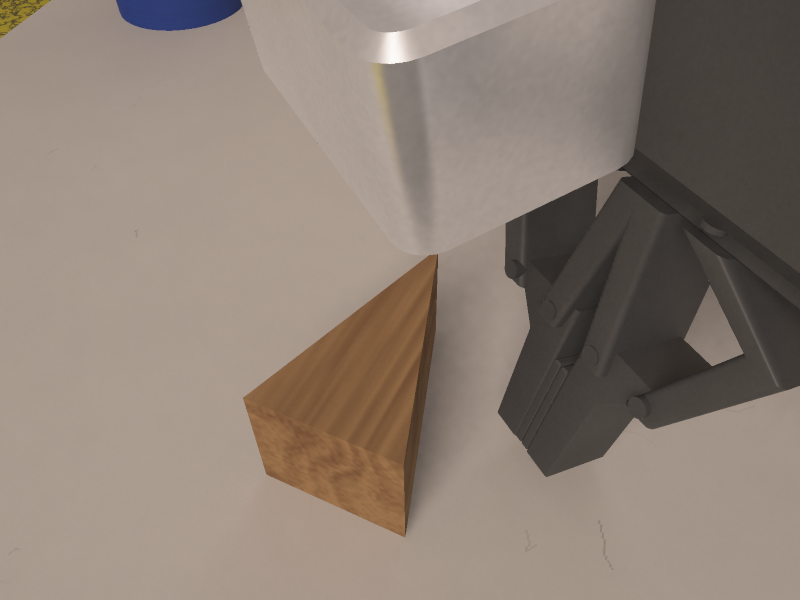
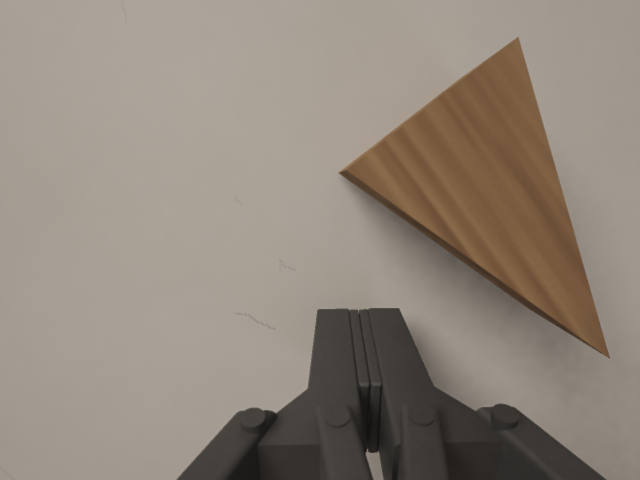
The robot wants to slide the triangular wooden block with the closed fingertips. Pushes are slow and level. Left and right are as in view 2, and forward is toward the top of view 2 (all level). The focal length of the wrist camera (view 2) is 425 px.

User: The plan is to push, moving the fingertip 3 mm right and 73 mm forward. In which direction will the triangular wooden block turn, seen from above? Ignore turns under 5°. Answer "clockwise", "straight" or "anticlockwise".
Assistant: clockwise
